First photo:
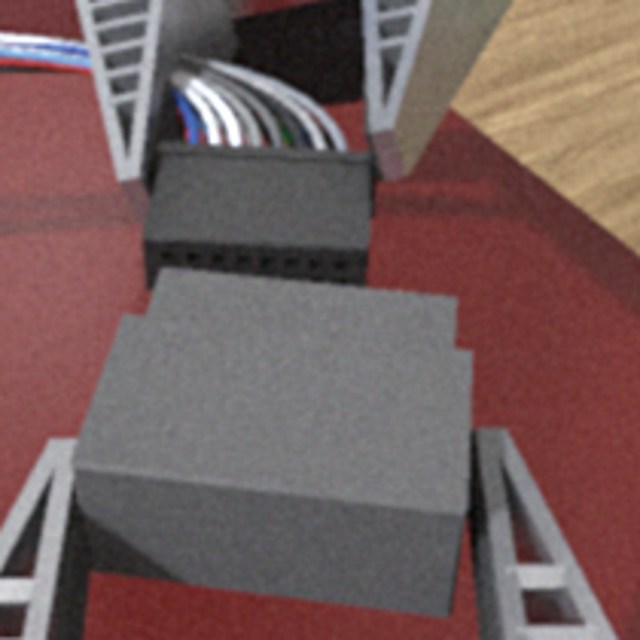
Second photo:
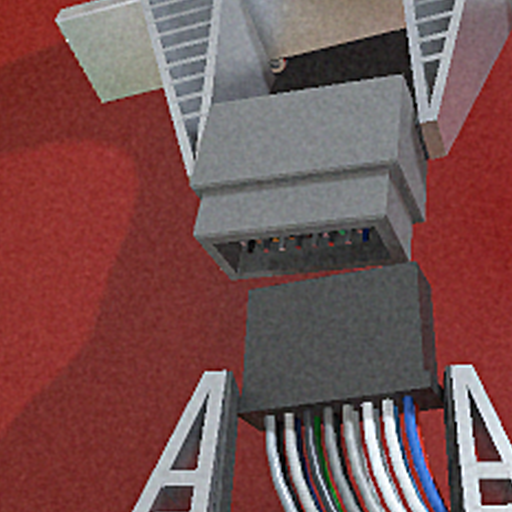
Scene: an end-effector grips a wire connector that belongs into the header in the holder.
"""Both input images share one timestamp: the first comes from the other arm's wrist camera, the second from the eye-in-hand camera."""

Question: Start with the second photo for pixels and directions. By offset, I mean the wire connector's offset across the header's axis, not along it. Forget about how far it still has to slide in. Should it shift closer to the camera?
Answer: No
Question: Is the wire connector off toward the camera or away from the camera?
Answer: toward the camera
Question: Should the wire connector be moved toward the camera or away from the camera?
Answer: away from the camera
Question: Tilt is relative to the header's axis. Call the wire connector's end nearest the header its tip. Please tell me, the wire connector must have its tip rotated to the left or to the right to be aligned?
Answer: To the right.
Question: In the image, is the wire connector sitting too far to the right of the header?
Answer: Yes
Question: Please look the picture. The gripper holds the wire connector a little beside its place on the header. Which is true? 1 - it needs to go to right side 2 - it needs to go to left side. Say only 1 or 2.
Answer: 2
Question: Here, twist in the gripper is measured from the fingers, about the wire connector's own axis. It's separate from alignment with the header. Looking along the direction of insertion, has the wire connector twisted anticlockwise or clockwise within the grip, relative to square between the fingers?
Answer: anticlockwise
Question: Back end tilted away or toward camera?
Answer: away
